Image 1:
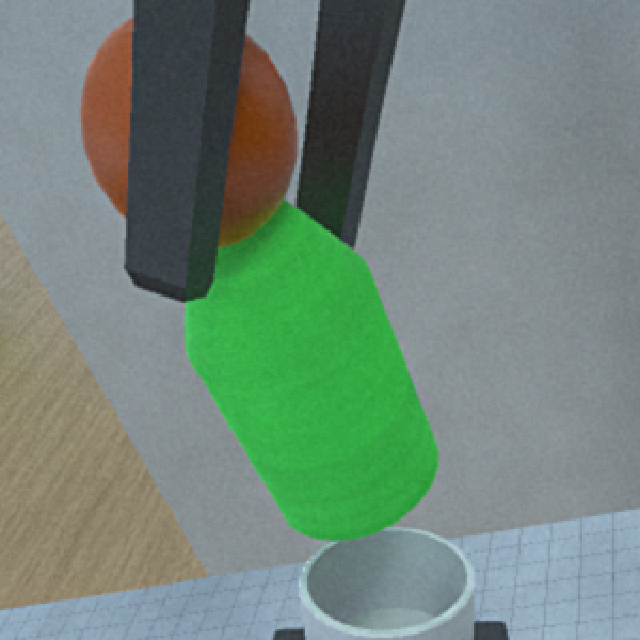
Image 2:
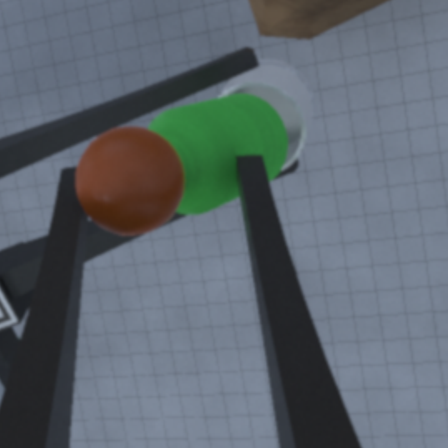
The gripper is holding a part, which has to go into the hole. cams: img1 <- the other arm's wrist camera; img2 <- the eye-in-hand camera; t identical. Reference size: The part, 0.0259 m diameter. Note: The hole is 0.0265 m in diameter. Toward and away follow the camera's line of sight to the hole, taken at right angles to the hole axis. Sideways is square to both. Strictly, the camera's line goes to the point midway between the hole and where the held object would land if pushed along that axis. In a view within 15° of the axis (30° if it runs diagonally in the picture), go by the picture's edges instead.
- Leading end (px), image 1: [358, 477]
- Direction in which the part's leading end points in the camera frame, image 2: [0.52, -0.23, 0.82]
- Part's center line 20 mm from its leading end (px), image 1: [309, 376]
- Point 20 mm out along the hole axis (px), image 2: [244, 156]
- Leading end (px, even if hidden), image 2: [244, 141]
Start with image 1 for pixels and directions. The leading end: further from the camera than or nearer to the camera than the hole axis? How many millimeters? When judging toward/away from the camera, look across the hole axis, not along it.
1.3 mm further
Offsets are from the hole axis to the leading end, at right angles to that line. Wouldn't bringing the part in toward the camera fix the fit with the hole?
Yes
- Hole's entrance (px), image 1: [386, 577]
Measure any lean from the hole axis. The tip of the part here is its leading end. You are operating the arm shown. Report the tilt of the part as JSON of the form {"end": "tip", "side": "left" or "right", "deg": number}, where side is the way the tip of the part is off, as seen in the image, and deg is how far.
{"end": "tip", "side": "right", "deg": 16}
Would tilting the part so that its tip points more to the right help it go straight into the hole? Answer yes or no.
no
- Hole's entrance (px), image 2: [255, 130]
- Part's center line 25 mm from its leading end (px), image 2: [198, 157]
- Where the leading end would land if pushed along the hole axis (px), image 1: [366, 573]
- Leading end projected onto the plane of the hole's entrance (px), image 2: [255, 118]
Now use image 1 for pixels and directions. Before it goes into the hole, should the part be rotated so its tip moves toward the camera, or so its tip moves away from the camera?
It should be rotated so its tip moves toward the camera.
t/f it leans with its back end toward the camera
true
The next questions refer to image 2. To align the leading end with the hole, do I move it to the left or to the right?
Right
